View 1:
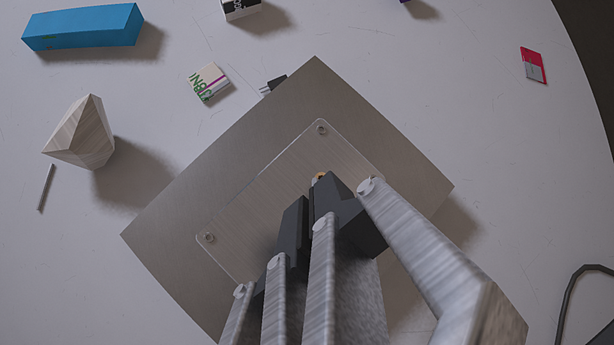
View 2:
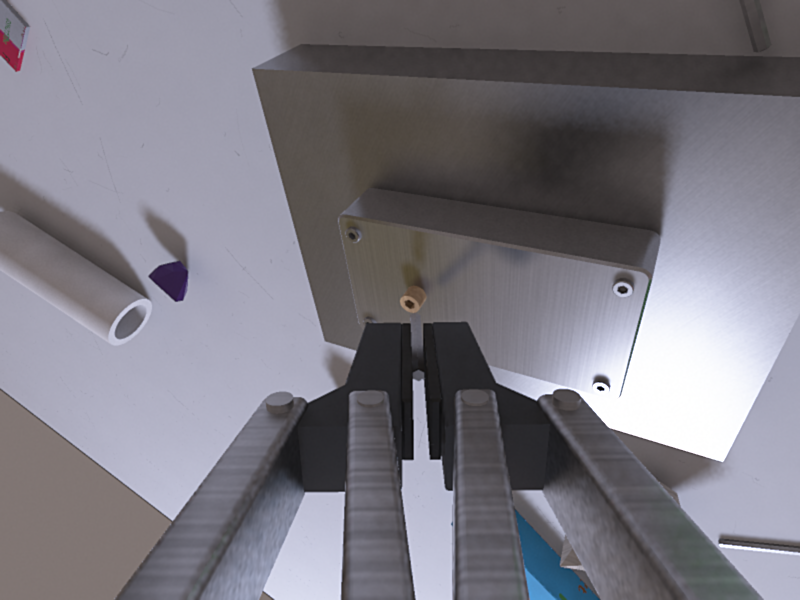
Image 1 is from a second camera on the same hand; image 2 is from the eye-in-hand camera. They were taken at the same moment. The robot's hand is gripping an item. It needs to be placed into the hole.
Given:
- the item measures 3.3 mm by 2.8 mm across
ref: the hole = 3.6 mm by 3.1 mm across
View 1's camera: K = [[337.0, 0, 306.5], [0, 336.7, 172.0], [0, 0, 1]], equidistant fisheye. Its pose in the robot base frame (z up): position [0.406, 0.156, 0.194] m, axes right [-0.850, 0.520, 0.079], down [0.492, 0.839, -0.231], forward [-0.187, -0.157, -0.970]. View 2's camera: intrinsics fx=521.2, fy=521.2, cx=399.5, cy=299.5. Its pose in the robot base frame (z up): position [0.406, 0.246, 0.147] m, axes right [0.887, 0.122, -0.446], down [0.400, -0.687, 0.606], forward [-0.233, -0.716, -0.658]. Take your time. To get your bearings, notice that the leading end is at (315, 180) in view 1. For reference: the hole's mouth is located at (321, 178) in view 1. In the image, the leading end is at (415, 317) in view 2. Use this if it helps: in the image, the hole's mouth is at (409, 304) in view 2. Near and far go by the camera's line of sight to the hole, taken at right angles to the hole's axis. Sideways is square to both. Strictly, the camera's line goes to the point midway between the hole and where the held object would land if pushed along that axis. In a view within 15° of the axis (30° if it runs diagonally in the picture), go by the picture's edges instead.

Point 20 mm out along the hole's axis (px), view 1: (327, 167)
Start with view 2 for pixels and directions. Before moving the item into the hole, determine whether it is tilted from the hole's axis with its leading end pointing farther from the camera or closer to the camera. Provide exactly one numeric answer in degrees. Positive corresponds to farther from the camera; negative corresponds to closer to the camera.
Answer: 31.7
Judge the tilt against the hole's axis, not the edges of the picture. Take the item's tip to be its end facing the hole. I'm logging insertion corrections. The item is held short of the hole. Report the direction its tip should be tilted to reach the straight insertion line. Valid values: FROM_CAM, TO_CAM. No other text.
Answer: TO_CAM
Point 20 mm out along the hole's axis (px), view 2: (376, 351)
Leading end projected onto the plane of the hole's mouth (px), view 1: (314, 181)
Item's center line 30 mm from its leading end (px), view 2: (417, 367)
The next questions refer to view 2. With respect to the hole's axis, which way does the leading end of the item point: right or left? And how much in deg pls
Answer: Left, 12.8 degrees
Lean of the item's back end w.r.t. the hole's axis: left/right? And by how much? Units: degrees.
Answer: Right, 12.8 degrees
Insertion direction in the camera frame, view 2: [0.45, -0.61, 0.66]
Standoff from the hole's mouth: 3.4 mm
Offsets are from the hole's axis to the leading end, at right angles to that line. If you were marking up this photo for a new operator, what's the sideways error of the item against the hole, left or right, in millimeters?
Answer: Right, 3.5 mm
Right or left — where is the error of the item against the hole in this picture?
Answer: Right
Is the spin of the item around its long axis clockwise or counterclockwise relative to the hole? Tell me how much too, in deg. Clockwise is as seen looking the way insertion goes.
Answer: Hard to tell from this view: somewhere between 24.0 degrees clockwise and 7.0 degrees counterclockwise. I'd look again from closer, or from another side.
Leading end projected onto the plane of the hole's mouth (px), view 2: (420, 310)
